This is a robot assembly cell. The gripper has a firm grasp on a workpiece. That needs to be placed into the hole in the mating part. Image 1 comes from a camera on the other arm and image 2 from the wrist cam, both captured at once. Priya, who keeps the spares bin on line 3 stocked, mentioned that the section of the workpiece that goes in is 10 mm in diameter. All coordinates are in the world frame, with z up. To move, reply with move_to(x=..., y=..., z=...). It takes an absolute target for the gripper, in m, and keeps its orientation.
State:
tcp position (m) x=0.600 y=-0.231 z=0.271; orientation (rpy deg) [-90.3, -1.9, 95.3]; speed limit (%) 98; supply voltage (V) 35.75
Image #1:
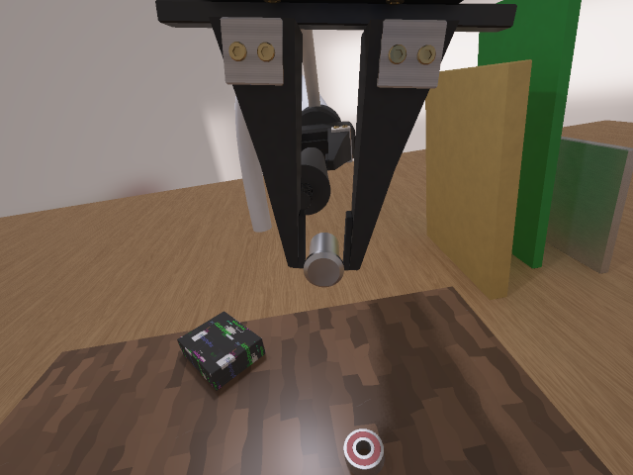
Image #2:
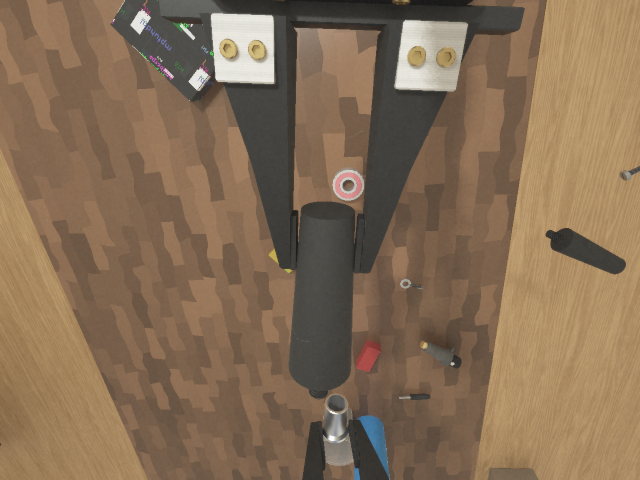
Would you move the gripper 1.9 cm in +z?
move_to(x=0.600, y=-0.231, z=0.290)
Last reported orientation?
[-90.3, -1.9, 95.3]
